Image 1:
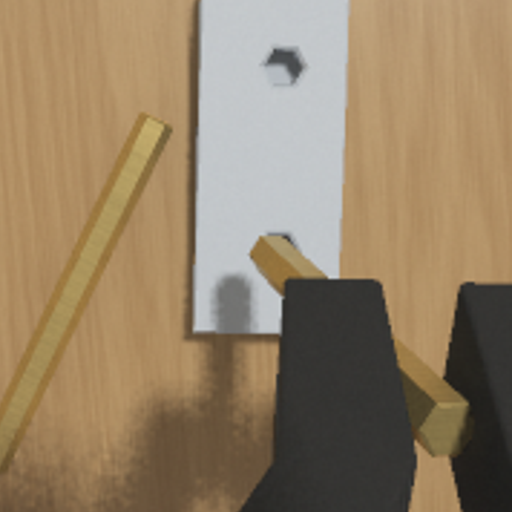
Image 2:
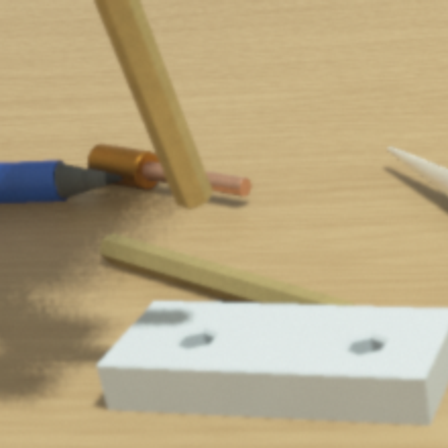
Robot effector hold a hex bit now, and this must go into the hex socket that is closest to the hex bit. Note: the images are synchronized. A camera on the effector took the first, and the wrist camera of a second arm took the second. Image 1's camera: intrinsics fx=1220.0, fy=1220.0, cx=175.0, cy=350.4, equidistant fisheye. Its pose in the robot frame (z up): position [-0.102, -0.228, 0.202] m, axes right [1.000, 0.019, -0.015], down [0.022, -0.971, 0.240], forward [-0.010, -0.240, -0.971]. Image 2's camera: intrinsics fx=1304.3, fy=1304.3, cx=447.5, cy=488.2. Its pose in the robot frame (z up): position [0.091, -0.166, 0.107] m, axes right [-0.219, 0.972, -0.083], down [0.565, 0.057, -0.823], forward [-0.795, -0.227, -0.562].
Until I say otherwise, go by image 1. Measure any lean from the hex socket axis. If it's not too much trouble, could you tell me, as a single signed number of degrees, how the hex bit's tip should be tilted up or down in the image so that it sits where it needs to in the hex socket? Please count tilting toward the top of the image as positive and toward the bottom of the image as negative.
-5°

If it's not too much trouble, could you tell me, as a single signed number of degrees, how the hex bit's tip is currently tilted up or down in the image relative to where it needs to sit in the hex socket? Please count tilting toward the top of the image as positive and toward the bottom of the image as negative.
+5°

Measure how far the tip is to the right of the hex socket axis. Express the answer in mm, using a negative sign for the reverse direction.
-3

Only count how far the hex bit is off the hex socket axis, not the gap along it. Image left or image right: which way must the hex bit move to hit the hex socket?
Image right

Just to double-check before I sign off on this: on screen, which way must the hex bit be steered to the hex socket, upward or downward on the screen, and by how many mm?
Downward, 4 mm
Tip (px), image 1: (269, 253)
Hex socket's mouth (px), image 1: (278, 252)
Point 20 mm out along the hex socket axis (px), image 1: (287, 274)
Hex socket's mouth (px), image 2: (195, 338)
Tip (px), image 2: (195, 200)
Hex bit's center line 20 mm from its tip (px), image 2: (150, 85)
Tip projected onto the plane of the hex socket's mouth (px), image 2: (222, 330)
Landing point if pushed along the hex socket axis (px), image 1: (260, 229)

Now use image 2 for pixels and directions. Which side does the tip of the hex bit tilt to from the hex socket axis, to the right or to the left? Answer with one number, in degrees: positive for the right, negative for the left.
9

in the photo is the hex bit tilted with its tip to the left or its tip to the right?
right
